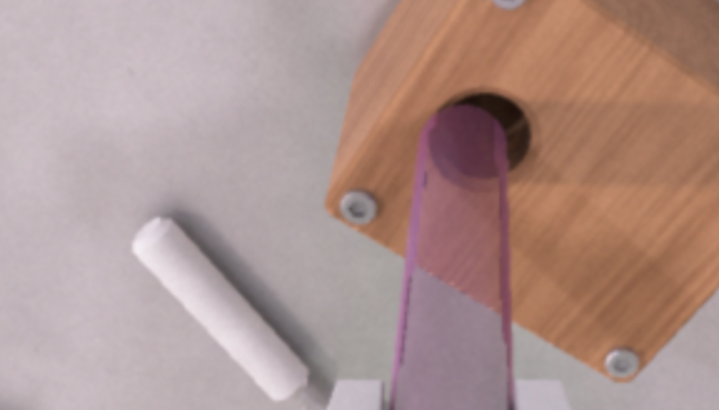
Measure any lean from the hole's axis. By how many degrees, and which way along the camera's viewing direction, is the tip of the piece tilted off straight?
3° away from the camera

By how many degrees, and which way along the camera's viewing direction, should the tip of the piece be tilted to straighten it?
3° toward the camera

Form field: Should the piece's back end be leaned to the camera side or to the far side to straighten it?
The back end should be leaned 3° to the far side.

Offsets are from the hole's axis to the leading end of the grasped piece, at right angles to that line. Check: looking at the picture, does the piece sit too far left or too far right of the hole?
Too far left

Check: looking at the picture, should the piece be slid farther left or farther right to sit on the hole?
Farther right
